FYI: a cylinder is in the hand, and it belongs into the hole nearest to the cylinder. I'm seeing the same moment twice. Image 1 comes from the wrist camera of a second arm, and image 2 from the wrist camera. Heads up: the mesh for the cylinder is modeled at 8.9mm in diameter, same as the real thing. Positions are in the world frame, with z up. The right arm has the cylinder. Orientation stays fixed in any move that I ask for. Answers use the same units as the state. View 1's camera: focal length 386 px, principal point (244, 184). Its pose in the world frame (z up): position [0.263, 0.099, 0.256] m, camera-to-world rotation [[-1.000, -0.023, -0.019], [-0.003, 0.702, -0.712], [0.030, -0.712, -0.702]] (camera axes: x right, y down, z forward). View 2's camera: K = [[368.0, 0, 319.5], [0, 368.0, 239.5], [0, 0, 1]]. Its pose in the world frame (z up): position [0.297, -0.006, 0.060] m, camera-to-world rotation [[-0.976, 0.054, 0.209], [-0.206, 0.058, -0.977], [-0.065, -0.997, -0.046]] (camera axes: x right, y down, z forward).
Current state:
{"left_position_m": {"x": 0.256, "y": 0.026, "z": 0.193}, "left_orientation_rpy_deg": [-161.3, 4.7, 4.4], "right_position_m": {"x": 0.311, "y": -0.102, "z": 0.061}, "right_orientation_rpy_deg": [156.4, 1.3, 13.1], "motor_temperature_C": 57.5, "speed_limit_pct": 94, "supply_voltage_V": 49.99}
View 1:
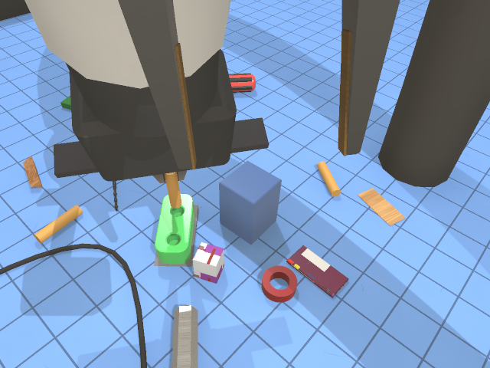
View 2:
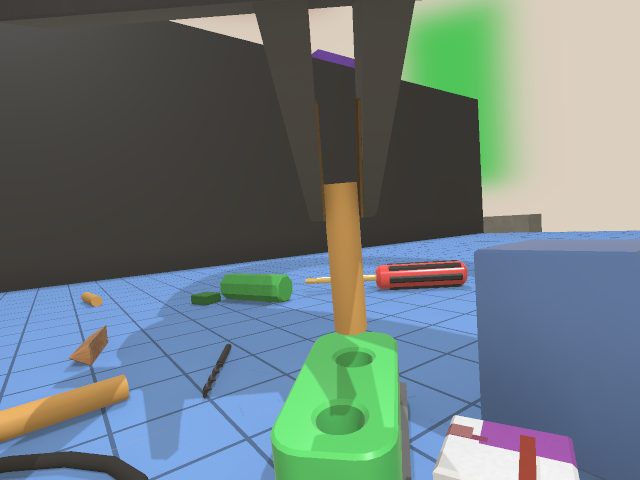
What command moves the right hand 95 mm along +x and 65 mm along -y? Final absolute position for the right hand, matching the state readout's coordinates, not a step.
{"x": 0.406, "y": -0.167, "z": 0.061}

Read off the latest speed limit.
94%
